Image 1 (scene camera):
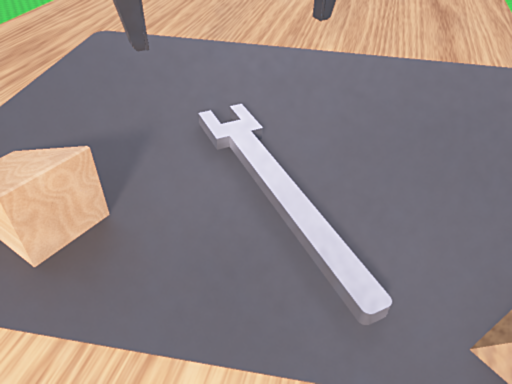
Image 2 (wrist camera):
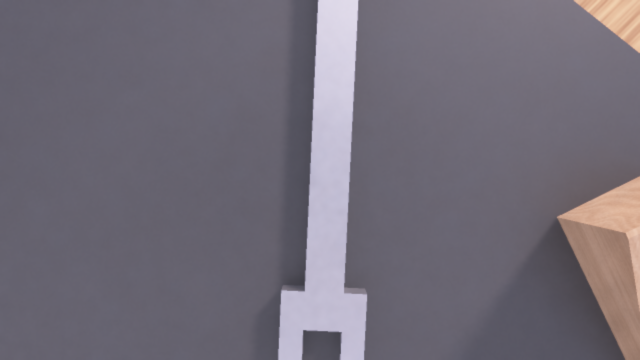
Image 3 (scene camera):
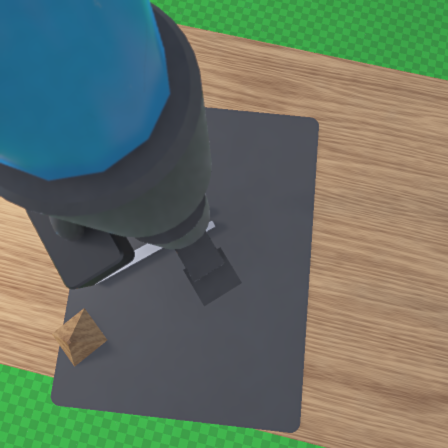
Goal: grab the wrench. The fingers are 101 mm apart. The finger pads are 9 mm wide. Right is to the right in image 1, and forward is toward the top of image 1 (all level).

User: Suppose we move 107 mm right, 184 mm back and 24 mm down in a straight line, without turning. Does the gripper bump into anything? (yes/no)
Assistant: no
